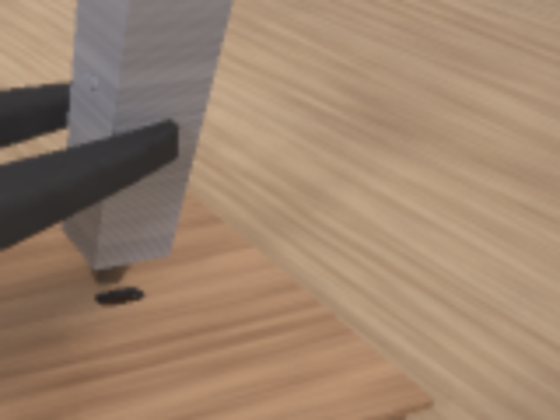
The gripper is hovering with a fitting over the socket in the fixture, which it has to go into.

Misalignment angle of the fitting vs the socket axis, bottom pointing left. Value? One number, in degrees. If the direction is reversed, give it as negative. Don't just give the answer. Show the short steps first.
Bottom at [108, 281]
50 mm back along its center line: [137, 91]
If it were straight, that would be at [129, 88]
The difference has a component of 8.7 px right
At about 4.63 px/mm, that's 8.7 / 4.63 = 1.9 mm
Its back end leans asin(1.9 / 50) = 2° that way, so its bottom points left
=> +2
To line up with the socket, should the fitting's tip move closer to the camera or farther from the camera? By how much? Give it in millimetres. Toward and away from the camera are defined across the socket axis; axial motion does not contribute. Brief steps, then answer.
Bottom at [108, 281], socket at [119, 296]
Gap along the axis ≈ 0.3 mm
Pushed straight in, it lands at [108, 282]
Its miss has a component of 13.6 px farther from the camera
Scale that way ≈ 2.18 px/mm
Offset = 13.6 / 2.18 = 6.2 mm
=> closer, 6.2 mm
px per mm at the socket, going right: 4.1
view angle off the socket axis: 57°
